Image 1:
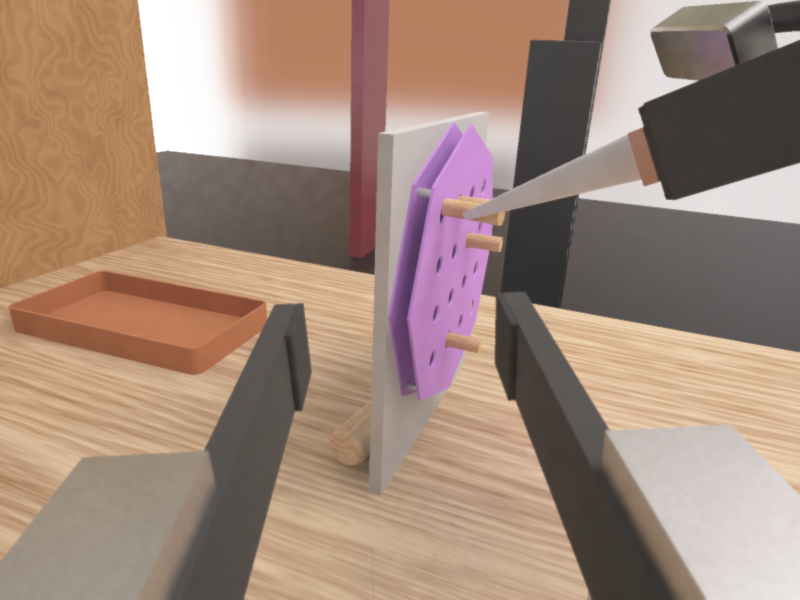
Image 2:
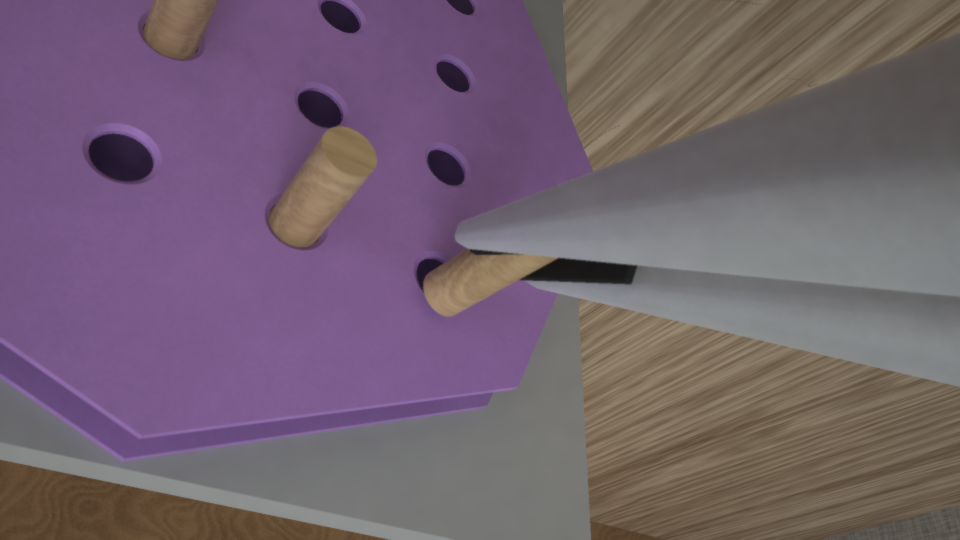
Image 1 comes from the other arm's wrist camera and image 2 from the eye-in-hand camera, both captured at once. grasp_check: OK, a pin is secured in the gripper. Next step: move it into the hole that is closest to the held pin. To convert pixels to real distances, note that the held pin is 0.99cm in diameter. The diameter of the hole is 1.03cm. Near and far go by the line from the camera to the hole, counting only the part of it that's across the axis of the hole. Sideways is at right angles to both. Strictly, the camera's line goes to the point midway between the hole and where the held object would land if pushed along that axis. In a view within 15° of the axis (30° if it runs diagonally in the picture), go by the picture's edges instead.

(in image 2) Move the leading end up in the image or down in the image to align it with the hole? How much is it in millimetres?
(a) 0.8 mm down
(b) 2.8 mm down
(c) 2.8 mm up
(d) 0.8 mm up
c
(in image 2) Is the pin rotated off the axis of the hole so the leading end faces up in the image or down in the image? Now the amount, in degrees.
Up, 8 degrees
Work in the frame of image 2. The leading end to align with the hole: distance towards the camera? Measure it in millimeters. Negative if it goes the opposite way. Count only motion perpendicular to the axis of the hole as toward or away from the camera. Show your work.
Image 2: leading end at (442, 293), hole at (440, 277)
Image 1: leading end at (445, 207), hole at (443, 214)
Let g be the gap along the axis, d the offset away from image 2's camera, and s the offset downward in image 2
s ≈ 2.8 mm
In image 2 it looks -1.9 mm out along the axis: 0.69 g + 0.72 d - 0.01 s = -1.9
In image 1 it looks 0.5 mm out along the axis: 0.96 g - 0.1 d - 0.26 s = 0.5
Solving: g = 0.9 mm, d = -3.5 mm
=> -3.5
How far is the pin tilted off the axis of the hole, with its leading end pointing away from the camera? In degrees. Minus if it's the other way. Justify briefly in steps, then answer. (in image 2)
If it were straight, the pin would be seen about 43° from end-on
It's seen about 49° from end-on
Its tail end leans 49 - 43 = 6° farther from the camera, so its leading end points closer to the camera
=> -6
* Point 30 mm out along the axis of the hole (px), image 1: (495, 221)
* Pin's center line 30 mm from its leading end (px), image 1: (494, 215)
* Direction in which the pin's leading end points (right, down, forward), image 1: [-0.85, -0.23, 0.47]
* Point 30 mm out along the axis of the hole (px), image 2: (527, 199)
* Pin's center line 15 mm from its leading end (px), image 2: (494, 263)
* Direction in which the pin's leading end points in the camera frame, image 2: [-0.68, 0.40, 0.61]
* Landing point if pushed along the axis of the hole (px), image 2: (439, 295)
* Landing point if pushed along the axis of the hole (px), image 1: (443, 206)
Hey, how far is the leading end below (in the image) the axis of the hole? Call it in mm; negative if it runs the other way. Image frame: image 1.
-4.3
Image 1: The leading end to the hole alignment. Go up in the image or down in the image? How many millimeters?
Down, 4.3 mm
